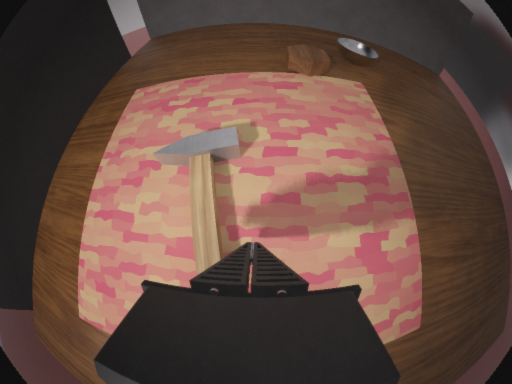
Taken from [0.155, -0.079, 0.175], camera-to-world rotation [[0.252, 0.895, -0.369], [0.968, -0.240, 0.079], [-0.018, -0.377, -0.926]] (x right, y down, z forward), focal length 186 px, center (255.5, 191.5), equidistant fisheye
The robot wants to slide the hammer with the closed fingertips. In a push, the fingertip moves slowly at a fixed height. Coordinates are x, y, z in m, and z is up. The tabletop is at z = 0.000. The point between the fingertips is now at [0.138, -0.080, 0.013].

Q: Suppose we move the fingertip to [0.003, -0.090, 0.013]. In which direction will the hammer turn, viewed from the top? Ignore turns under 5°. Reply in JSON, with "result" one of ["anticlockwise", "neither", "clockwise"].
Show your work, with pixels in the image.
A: The push goes from [252, 245] to [216, 129].
In the image, it goes mostly up.
The center of mass is at [203, 155].
The push's line passes right of the center of mass.
Pushing up, right of the center of mass, turns it counterclockwise.
Answer: {"result": "anticlockwise"}

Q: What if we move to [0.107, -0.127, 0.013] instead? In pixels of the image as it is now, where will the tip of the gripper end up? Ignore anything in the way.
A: [196, 223]

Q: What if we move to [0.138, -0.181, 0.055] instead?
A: [123, 263]

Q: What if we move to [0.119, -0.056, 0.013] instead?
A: [274, 218]
